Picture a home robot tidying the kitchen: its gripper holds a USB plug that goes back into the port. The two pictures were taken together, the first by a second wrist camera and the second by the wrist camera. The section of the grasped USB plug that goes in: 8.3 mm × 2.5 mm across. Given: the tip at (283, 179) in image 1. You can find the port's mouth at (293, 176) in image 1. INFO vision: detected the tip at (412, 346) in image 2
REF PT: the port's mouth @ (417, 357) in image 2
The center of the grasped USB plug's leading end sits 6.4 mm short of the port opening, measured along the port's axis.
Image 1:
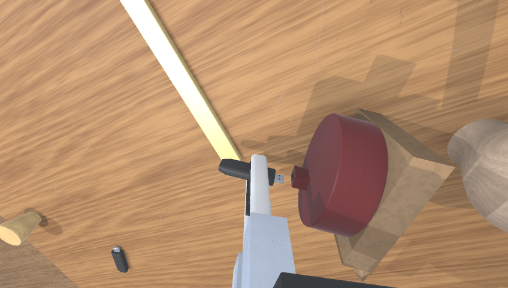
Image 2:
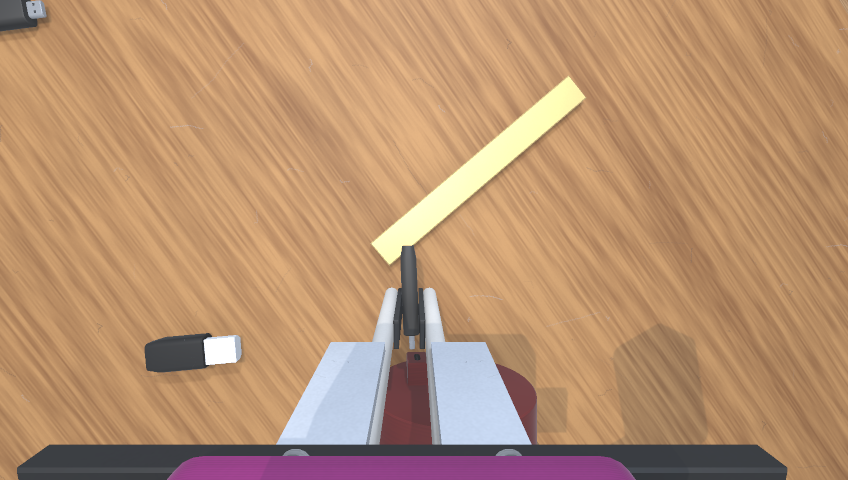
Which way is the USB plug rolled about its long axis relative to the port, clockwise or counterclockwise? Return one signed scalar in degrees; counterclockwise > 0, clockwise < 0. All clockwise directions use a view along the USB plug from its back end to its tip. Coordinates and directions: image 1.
-3.3
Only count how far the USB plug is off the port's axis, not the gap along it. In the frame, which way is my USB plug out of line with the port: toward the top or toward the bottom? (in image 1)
bottom
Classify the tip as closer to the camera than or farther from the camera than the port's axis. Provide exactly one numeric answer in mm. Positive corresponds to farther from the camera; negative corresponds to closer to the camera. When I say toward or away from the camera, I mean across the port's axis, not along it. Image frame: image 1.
-2.0
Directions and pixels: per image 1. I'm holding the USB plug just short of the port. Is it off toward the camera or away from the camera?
It's off toward the camera.
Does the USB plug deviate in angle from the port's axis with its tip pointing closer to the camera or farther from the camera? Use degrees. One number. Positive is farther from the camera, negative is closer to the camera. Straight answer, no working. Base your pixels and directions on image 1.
-1.9
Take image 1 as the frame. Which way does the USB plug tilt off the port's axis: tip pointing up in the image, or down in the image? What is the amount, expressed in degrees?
1.1° up
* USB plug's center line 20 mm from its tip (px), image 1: (256, 173)
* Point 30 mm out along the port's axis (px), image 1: (253, 165)
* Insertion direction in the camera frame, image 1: [0.97, 0.24, -0.04]
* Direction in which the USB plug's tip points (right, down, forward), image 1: [0.97, 0.22, -0.07]
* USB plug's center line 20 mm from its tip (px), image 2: (410, 304)
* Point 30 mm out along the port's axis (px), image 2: (416, 295)
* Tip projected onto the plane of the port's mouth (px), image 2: (412, 360)
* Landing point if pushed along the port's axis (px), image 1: (292, 182)
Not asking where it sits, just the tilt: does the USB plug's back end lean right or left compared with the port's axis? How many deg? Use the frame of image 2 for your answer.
2.0° left
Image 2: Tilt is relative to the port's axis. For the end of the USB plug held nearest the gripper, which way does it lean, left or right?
left
